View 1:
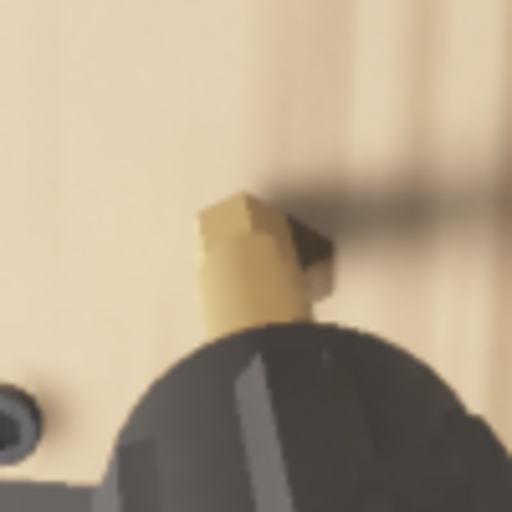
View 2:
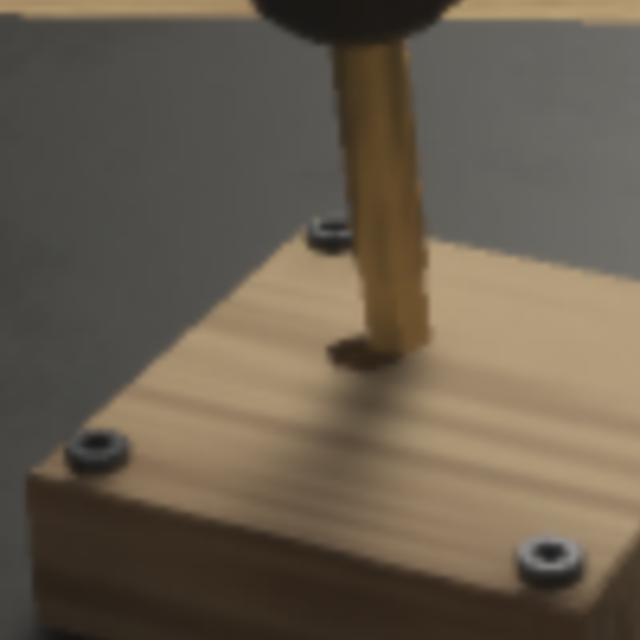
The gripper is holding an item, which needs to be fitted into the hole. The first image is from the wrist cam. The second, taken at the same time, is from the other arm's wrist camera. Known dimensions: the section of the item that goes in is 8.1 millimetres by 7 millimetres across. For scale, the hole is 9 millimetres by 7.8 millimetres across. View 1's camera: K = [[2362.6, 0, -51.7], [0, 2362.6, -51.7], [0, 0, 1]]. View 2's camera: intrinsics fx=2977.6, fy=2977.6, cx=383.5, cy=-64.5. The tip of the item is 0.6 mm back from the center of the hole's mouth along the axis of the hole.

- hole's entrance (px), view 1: [285, 266]
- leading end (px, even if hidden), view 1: [239, 235]
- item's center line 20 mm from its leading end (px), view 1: [261, 335]
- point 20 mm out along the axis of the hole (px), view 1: [272, 366]
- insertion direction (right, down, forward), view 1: [0.18, -0.23, 0.96]
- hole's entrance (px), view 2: [363, 353]
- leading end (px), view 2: [399, 338]
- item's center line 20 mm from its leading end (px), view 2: [383, 186]
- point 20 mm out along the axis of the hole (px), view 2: [359, 188]
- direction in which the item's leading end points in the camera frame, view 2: [0.09, 0.88, 0.47]
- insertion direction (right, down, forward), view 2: [0.02, 0.93, 0.36]
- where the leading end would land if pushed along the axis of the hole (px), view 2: [399, 343]
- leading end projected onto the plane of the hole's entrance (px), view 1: [240, 232]
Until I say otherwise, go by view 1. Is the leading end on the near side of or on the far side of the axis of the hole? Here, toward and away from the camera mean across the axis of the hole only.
near side
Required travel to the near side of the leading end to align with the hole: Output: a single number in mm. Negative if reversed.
-2.2
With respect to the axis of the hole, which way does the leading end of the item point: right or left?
left
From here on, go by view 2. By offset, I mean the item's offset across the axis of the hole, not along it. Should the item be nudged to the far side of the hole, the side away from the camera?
No
